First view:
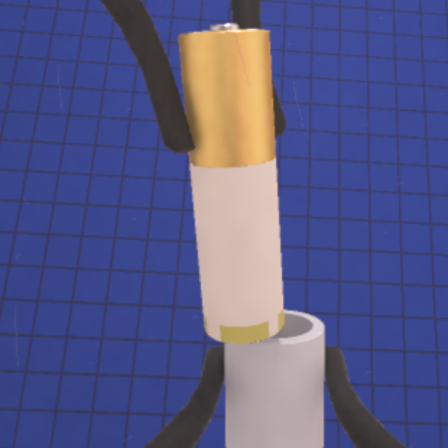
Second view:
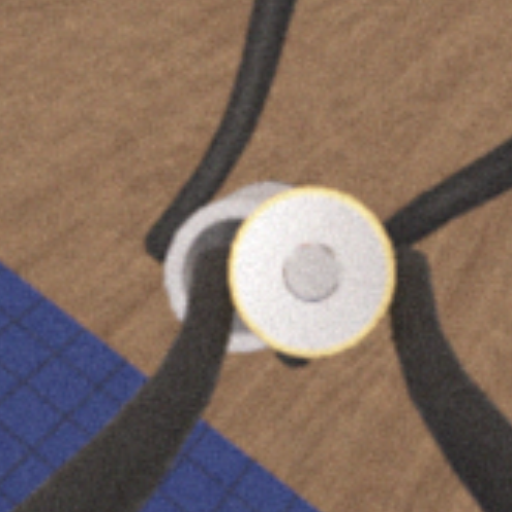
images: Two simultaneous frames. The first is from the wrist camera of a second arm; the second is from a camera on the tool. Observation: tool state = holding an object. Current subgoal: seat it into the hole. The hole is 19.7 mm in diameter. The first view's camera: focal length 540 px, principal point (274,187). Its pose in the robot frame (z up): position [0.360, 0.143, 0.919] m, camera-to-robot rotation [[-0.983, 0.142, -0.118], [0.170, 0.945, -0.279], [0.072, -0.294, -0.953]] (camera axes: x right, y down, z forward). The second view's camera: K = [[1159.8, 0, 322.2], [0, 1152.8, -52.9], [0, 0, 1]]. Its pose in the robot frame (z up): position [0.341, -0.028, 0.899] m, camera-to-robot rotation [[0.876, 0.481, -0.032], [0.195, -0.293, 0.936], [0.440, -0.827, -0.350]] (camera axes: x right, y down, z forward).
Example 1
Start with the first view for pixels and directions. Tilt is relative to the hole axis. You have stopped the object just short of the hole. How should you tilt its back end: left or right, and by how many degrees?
Right, 3.2°
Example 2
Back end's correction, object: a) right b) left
a
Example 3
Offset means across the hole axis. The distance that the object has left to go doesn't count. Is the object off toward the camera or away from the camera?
toward the camera
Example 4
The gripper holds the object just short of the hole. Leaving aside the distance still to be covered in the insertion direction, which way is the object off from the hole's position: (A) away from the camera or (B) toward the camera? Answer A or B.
B
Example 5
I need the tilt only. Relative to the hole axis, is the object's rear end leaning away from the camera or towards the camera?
towards
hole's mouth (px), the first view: (274,324)
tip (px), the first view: (244,324)
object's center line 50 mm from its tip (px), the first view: (229,106)
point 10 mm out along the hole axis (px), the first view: (274,286)
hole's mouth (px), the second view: (238,275)
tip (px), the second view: (312,243)
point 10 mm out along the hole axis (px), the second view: (225,286)
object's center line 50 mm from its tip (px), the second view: (311,262)
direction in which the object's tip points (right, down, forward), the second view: [-0.01, 0.20, 0.98]
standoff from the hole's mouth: 4.5 mm
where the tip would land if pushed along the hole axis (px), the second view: (315,239)
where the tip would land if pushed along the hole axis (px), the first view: (244,343)
